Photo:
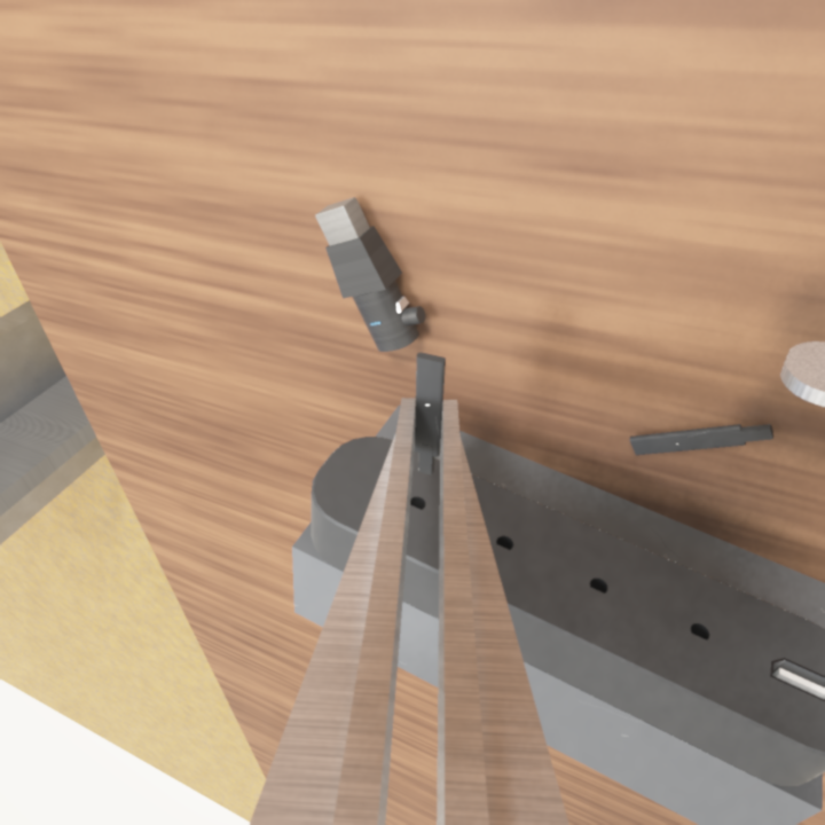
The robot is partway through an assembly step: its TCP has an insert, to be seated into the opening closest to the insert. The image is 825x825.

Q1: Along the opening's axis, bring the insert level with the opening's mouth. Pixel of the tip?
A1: [420, 501]
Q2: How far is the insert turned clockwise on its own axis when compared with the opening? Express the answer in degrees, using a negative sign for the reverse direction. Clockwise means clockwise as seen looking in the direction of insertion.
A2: -7
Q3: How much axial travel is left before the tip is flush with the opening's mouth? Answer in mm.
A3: 11.5 mm
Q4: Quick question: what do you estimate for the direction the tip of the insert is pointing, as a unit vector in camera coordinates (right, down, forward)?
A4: [-0.01, 0.74, 0.68]
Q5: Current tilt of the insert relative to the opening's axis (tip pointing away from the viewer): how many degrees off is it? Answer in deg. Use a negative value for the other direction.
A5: -1
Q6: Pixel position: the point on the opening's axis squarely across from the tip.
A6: [423, 472]
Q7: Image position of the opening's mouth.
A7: [417, 503]
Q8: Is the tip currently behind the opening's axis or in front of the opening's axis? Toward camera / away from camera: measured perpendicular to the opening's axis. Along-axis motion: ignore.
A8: Behind
